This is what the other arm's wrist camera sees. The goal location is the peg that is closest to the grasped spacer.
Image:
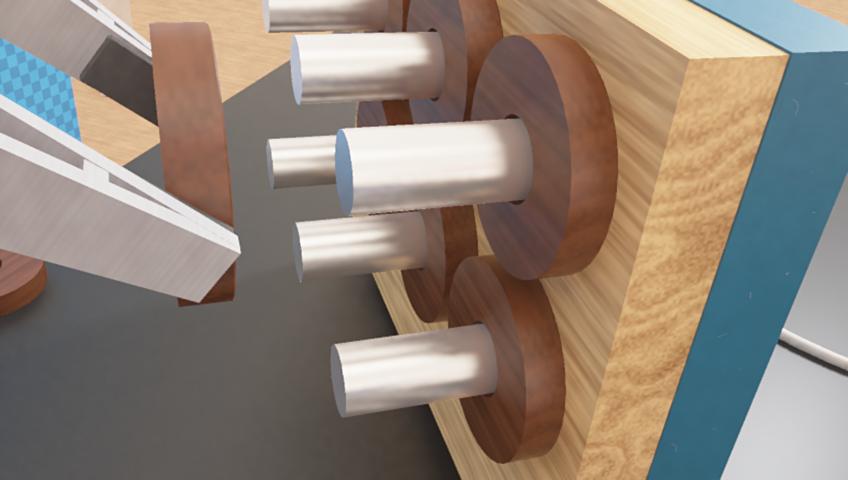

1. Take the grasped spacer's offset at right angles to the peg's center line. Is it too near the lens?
Yes
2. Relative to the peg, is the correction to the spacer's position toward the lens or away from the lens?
Away from the lens
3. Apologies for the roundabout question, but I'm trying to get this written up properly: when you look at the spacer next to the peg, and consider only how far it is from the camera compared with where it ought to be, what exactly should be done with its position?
Move it farther from the camera
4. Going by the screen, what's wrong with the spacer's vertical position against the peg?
It's high
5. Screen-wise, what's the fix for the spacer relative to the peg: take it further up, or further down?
Take it further down on the screen.
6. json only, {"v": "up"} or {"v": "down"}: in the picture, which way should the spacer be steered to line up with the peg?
{"v": "down"}
